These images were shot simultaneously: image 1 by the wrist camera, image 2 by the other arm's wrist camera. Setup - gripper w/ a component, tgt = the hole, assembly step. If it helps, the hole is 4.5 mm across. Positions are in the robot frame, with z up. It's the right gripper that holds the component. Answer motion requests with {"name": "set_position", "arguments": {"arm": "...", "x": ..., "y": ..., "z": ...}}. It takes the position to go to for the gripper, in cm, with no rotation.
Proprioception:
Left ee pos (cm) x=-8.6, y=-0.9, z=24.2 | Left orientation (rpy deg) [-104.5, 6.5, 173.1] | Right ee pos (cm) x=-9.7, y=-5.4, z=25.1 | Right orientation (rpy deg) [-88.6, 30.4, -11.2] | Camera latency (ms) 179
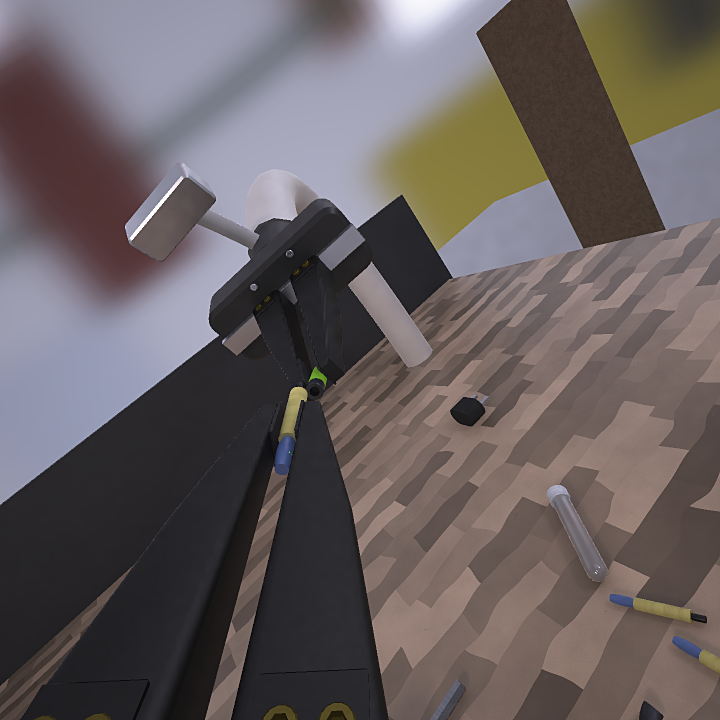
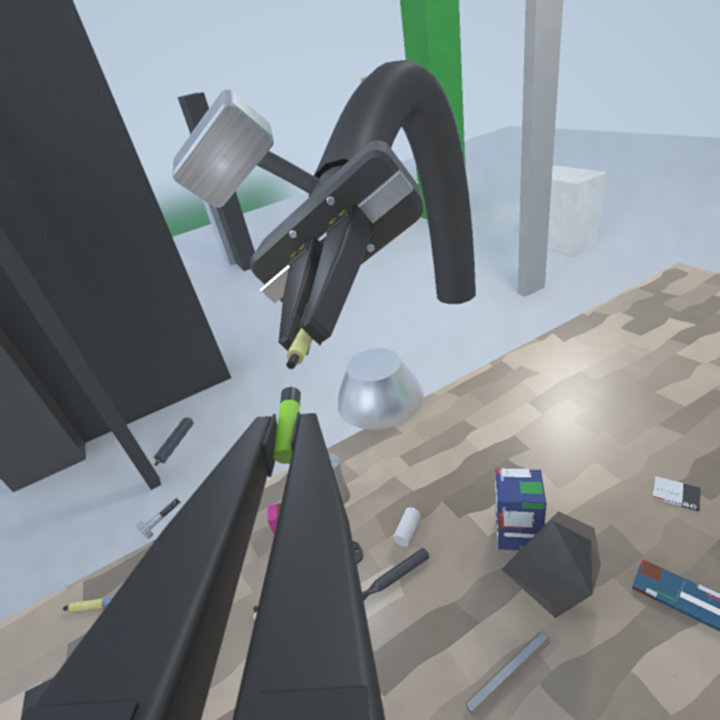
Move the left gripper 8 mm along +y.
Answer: {"name": "set_position", "arguments": {"arm": "left", "x": -8.6, "y": -0.1, "z": 24.2}}
